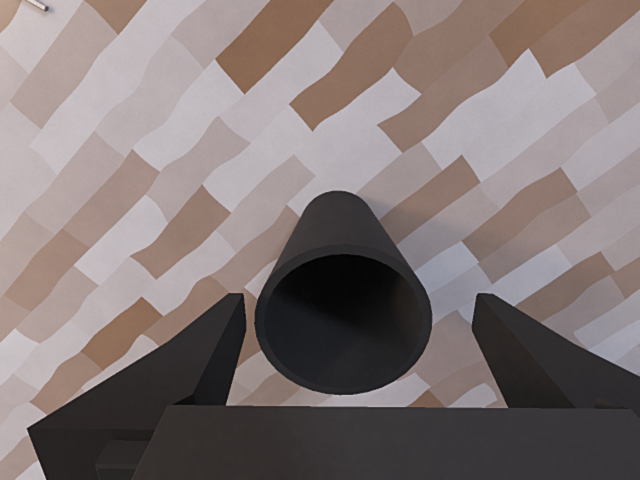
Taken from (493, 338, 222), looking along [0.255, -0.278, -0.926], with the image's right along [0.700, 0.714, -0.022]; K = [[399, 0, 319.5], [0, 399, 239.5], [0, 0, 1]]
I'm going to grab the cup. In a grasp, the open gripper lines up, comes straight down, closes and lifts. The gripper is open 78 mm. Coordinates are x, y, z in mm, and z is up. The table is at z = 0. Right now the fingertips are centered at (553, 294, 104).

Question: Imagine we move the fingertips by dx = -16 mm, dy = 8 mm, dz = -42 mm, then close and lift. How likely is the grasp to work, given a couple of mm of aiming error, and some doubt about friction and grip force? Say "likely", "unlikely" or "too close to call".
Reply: too close to call

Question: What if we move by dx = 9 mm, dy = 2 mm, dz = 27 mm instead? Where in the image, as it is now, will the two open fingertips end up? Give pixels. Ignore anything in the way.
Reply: (255, 376) and (529, 378)

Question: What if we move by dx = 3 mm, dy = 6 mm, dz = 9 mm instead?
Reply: (258, 319) and (503, 319)
